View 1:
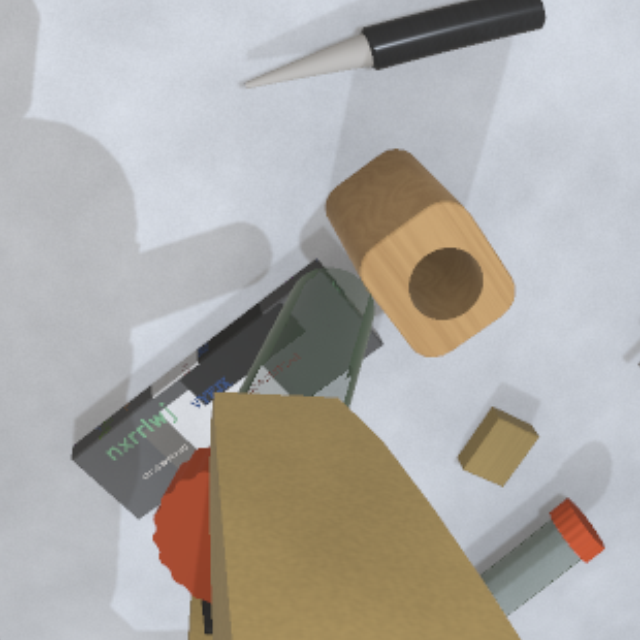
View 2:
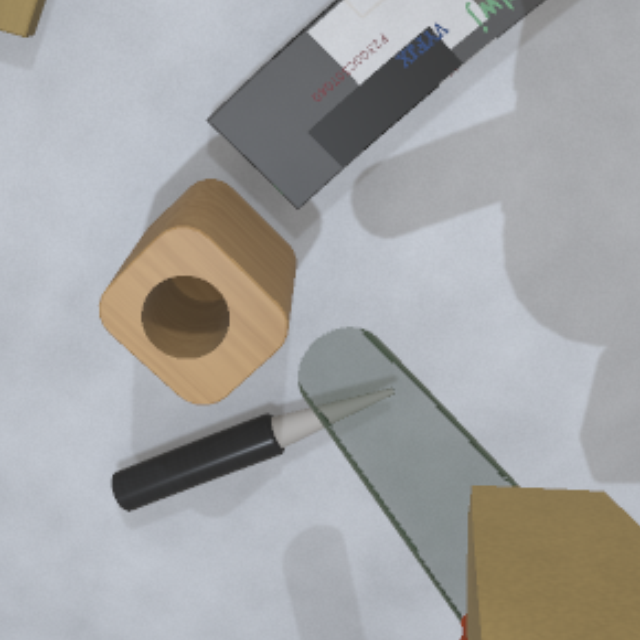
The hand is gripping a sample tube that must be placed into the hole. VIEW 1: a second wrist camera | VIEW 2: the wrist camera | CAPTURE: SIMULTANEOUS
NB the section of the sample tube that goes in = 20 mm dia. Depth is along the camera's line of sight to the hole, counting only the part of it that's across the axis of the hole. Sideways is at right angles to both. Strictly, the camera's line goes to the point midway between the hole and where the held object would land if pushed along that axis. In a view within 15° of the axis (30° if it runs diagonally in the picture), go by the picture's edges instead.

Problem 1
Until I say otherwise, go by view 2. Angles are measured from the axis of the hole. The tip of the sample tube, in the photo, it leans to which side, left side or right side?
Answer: left
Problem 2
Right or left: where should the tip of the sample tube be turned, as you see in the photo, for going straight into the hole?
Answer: right
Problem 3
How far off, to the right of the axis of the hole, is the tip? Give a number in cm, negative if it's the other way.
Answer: +3.61
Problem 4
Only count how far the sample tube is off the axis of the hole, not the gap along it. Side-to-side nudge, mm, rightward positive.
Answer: -36.1 mm
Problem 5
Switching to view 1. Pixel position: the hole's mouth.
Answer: [446, 284]
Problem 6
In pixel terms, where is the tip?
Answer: [331, 307]
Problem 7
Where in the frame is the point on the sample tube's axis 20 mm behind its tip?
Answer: [318, 340]
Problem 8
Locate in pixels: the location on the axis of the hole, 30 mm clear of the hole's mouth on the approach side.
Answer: [481, 334]
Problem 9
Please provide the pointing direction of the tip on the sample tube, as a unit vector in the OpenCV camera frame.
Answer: [0.32, -0.51, 0.80]
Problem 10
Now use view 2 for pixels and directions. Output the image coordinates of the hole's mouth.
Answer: [185, 317]
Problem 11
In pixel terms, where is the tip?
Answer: [342, 369]
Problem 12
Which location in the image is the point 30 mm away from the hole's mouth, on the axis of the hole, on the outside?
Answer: [165, 367]
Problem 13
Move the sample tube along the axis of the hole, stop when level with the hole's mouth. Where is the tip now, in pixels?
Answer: [341, 326]
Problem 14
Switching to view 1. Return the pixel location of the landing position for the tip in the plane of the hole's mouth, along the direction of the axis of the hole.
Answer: [313, 265]
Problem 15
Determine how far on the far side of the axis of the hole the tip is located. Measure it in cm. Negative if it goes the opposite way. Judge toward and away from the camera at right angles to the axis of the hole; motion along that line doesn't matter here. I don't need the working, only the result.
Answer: -2.39
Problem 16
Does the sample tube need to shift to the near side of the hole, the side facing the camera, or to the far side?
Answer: far
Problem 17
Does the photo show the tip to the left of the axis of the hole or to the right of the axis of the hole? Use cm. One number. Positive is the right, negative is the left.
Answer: -2.75
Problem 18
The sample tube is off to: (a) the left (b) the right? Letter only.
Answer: a
